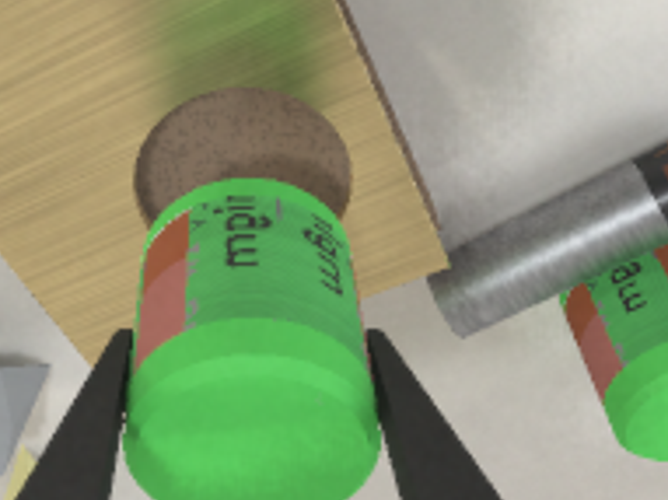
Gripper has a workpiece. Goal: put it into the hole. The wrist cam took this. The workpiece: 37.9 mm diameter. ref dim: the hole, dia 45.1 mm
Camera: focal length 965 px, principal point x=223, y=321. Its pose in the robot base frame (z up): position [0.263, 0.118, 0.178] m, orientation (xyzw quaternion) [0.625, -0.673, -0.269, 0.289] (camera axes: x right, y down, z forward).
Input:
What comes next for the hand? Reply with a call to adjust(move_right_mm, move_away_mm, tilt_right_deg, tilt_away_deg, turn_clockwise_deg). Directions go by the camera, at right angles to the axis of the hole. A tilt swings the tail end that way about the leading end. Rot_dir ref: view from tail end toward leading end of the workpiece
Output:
adjust(-0.2, 1.9, 0, 0, 0)

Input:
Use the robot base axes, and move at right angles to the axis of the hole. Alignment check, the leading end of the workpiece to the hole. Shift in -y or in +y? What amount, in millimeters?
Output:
0 mm

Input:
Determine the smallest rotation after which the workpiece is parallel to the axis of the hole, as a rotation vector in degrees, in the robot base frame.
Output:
[0, 0, 0]

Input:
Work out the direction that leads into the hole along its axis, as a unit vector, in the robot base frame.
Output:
[-0.10, -0.04, -0.99]

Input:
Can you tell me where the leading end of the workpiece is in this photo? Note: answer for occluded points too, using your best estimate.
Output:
x=246, y=260

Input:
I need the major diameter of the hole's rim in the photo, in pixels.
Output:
219

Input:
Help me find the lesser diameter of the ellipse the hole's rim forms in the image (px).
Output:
186

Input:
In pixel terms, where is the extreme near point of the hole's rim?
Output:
x=239, y=87

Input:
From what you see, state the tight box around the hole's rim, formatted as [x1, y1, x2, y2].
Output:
[134, 87, 352, 273]

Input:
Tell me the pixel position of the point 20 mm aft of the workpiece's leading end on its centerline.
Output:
x=248, y=333

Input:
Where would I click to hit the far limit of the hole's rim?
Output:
x=245, y=273

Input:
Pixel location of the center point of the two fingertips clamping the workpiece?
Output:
x=248, y=343

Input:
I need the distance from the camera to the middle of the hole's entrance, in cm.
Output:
20.0 cm

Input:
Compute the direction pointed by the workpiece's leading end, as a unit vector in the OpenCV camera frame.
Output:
[0.00, -0.65, 0.76]

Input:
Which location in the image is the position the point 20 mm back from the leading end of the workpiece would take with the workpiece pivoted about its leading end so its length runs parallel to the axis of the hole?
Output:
x=248, y=333

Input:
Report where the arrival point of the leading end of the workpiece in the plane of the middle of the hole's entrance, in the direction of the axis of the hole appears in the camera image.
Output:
x=243, y=179
